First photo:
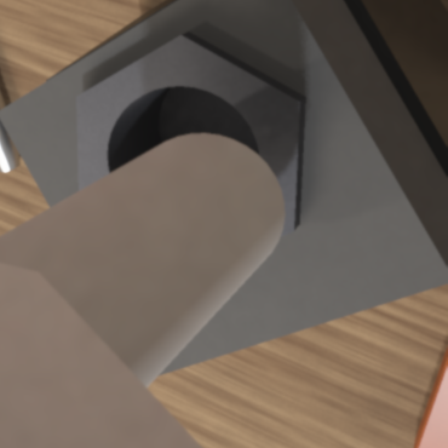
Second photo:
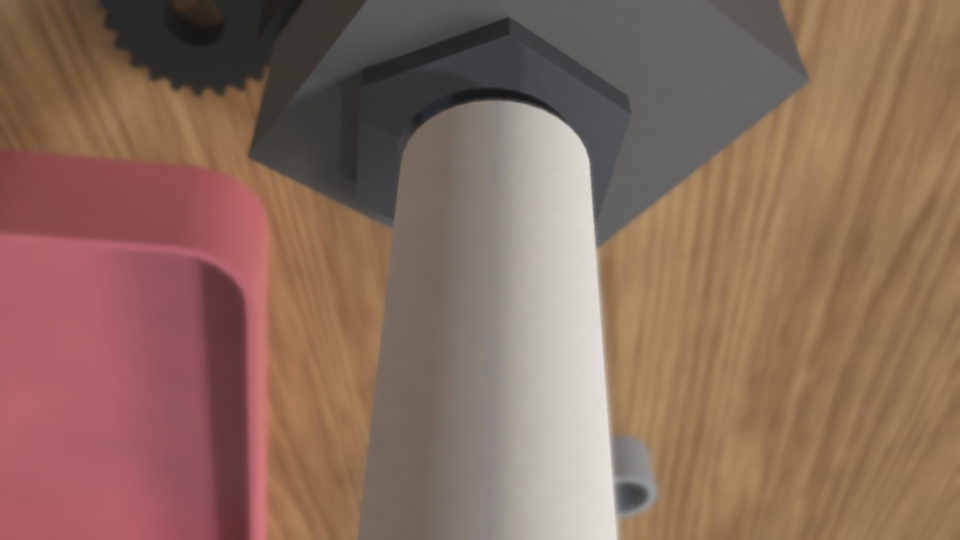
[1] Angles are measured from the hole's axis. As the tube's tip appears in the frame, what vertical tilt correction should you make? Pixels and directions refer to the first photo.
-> Tip tilted up
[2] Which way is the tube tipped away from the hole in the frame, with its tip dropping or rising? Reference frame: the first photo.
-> dropping
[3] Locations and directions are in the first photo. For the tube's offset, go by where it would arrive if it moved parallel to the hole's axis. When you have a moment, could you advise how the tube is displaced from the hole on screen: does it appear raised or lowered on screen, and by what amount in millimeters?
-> Lowered, 3.1 mm
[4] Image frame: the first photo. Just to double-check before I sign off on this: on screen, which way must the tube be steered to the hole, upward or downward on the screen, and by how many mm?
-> Upward, 3.1 mm
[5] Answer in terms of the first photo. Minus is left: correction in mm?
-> -8.4 mm
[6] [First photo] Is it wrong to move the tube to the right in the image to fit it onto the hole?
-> Yes
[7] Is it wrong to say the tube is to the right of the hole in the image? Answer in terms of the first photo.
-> No
